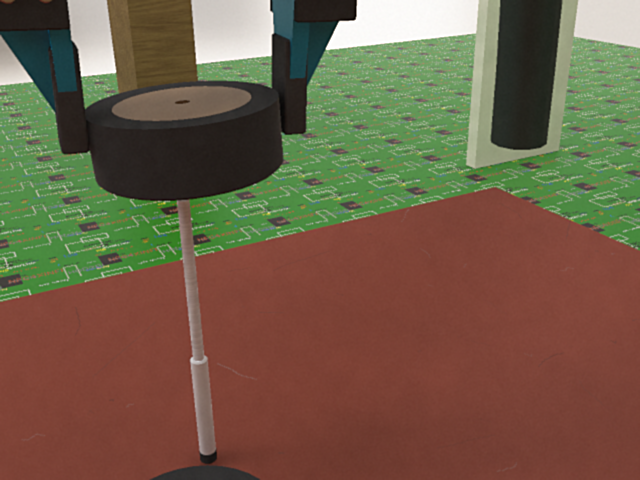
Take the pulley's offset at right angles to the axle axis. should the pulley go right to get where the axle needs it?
no
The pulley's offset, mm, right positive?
3.2 mm
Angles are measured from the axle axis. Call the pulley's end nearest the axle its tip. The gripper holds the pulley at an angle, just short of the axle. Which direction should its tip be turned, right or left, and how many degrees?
Left, 2 degrees
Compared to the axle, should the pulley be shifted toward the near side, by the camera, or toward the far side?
Toward the far side, 6.3 mm.
